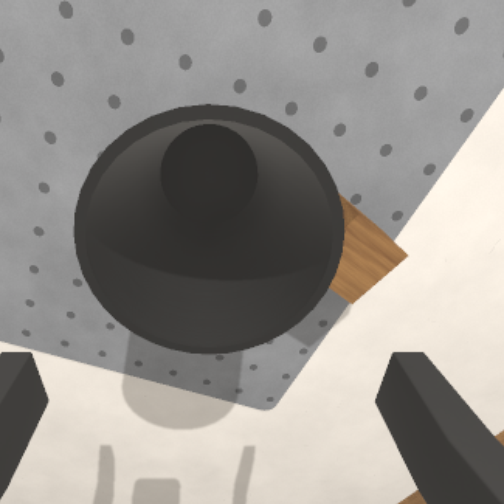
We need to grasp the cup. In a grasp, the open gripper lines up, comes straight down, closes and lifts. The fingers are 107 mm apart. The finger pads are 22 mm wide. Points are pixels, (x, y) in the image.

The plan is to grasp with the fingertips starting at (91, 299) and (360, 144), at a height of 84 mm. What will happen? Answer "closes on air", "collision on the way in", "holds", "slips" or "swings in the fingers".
holds
